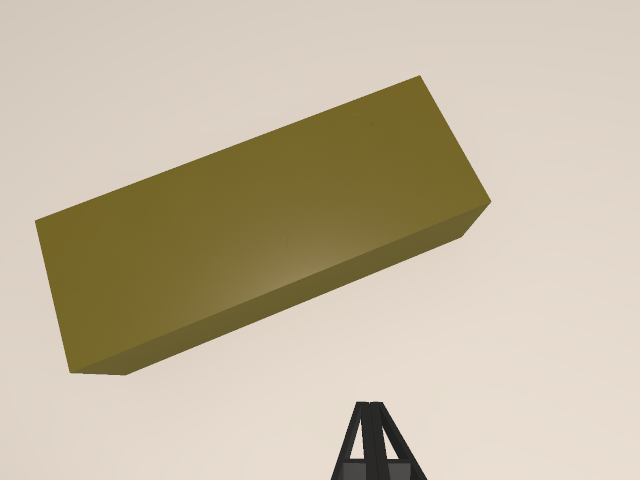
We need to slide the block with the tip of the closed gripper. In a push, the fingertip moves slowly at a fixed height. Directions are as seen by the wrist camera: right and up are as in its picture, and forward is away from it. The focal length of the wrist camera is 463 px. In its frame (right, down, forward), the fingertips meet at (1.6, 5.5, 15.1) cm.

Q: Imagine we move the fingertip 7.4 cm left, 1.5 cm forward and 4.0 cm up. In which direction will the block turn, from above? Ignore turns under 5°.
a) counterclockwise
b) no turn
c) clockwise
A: c

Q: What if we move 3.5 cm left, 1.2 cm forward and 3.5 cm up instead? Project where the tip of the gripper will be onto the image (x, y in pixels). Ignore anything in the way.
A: (267, 297)

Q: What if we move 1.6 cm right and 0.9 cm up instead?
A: (419, 380)
